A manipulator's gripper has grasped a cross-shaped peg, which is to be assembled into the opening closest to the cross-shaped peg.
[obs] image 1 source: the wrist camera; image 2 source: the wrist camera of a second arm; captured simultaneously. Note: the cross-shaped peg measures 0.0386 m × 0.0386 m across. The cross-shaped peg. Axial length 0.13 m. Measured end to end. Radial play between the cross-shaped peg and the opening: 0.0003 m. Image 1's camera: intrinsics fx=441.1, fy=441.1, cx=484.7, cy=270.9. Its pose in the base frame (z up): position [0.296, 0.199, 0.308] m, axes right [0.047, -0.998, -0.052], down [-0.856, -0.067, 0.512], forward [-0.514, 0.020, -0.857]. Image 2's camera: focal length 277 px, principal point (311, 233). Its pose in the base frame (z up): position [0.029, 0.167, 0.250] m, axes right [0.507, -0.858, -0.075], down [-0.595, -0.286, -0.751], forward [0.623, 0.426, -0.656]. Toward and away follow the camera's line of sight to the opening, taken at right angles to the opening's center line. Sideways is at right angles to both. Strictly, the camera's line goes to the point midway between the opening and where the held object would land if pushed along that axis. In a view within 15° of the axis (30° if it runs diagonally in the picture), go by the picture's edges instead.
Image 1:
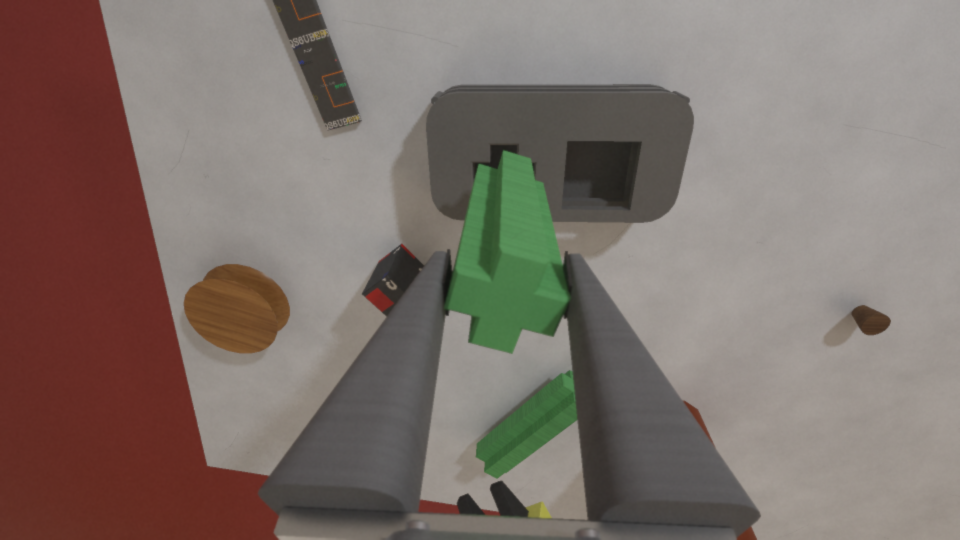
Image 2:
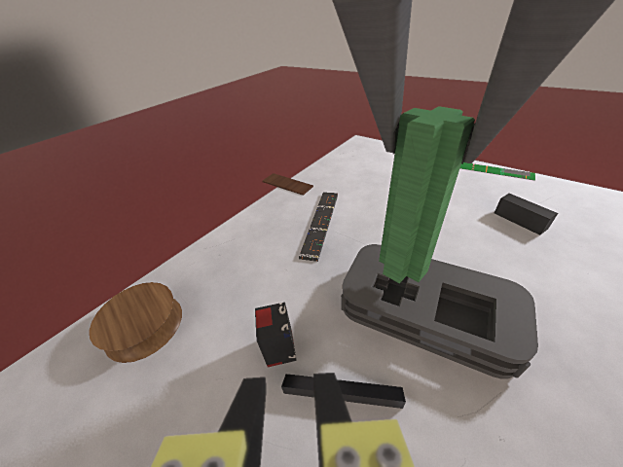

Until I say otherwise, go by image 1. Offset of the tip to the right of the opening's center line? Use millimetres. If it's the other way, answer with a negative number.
+2.6
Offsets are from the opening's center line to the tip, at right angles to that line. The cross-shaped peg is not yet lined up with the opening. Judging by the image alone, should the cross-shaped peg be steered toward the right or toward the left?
Toward the left
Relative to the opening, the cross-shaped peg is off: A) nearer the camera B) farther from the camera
A
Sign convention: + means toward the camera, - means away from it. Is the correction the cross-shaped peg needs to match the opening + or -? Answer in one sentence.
The correction is -.
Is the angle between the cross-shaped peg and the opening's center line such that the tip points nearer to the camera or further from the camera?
further
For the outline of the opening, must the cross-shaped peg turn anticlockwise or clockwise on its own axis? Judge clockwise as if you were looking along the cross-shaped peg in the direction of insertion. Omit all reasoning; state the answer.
anticlockwise
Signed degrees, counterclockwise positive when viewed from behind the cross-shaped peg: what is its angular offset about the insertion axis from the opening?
-16.2
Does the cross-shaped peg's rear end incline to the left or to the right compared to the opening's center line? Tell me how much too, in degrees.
right, 0.3 degrees
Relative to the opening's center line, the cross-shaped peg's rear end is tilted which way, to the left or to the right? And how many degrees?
right, 0.3 degrees
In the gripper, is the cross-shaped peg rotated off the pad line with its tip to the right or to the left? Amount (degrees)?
left, 0.4 degrees
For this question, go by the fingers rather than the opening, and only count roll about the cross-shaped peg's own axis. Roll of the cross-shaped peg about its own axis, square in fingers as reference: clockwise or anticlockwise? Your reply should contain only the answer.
clockwise
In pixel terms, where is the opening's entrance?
(503, 176)
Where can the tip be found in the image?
(507, 185)
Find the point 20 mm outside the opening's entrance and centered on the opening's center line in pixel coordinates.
(502, 187)
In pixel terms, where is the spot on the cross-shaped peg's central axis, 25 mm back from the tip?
(506, 199)
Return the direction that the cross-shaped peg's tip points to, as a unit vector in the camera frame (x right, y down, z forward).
[0.04, -0.47, 0.88]
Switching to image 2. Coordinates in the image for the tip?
(402, 267)
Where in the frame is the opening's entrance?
(395, 286)
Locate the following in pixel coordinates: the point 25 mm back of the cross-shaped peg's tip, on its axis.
(407, 246)
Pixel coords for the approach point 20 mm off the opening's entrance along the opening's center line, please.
(397, 272)
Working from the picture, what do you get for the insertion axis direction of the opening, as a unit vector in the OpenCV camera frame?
[0.08, 0.75, 0.66]
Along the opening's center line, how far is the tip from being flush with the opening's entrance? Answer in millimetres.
25.4 mm
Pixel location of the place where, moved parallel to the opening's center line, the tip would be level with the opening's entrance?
(398, 285)
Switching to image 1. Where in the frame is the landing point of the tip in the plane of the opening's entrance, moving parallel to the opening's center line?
(507, 172)
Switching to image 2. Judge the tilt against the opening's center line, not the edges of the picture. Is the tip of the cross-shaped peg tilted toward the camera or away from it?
toward
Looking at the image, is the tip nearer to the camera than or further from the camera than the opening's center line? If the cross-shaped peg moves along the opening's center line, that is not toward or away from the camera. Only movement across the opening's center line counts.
further
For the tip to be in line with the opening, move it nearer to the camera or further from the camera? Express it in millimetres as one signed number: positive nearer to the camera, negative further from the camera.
+2.5
